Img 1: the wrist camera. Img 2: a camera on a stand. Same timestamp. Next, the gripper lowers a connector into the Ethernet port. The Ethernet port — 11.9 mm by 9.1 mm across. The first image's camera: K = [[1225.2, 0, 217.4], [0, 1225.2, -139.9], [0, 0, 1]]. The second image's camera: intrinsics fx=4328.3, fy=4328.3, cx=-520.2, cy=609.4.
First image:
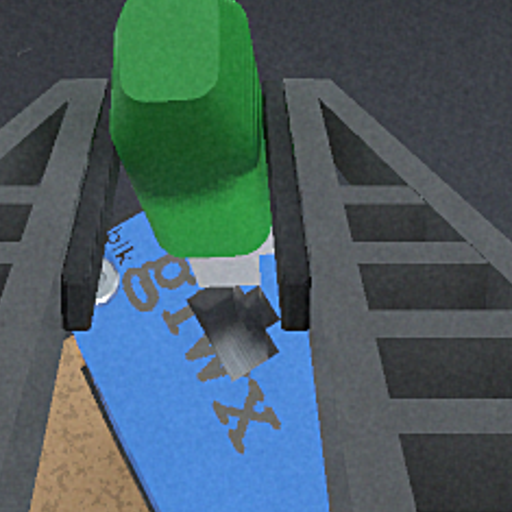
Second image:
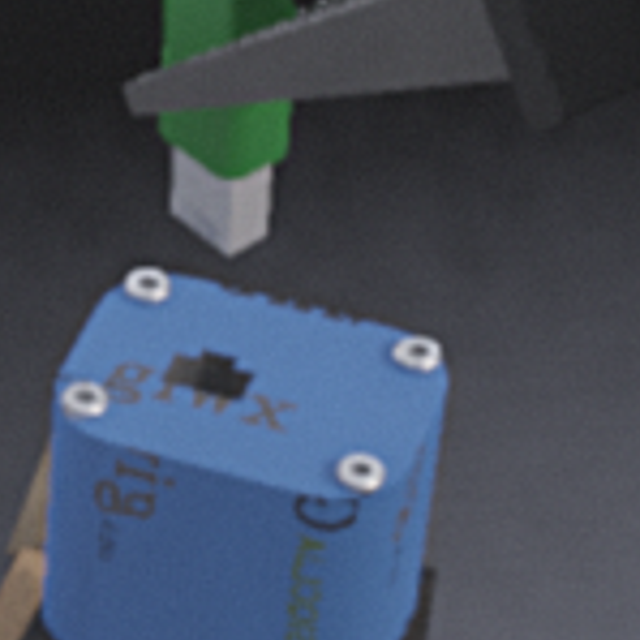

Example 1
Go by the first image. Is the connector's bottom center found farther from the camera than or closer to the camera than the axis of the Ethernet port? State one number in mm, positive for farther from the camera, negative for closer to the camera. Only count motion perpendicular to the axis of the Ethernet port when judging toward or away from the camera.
1

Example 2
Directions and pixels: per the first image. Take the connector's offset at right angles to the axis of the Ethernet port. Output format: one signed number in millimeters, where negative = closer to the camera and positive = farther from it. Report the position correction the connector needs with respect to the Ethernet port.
-1

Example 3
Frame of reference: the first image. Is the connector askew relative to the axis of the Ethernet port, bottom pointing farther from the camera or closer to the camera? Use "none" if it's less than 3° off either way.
none

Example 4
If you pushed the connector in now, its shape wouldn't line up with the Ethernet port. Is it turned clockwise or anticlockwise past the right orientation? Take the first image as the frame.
It's turned clockwise past it.

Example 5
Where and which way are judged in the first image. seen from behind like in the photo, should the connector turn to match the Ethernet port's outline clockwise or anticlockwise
anticlockwise
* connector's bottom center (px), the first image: (229, 234)
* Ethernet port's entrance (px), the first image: (232, 325)
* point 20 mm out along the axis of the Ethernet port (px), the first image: (224, 267)
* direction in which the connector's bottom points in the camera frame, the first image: [0.12, 0.60, 0.79]
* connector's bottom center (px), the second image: (218, 224)
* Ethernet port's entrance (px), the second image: (208, 377)
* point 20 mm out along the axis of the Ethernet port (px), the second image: (218, 266)
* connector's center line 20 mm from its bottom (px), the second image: (224, 113)
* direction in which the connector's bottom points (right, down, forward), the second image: [0.08, 0.67, 0.74]
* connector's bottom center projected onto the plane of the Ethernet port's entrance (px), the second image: (205, 369)
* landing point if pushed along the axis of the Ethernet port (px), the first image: (238, 313)

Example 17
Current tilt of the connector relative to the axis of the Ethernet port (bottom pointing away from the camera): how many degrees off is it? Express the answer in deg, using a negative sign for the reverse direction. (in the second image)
3.9

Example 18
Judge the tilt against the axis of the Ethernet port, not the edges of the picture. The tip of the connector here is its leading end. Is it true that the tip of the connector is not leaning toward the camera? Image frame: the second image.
Yes
